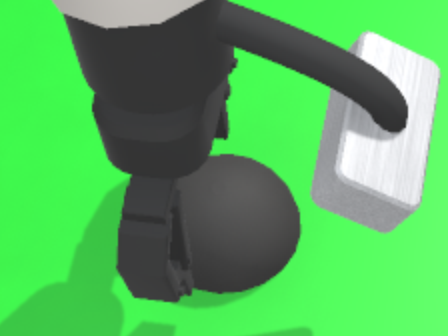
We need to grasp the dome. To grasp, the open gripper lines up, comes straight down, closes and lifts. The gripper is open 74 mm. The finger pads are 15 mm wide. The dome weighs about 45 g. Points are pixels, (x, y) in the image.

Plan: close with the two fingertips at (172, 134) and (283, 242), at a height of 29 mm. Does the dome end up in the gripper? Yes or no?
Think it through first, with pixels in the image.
Way in: clear.
The fingers overlap it by 4 mm from their tips.
They meet a corner or a slope.
That's too steep for friction to hold.
Answer: No
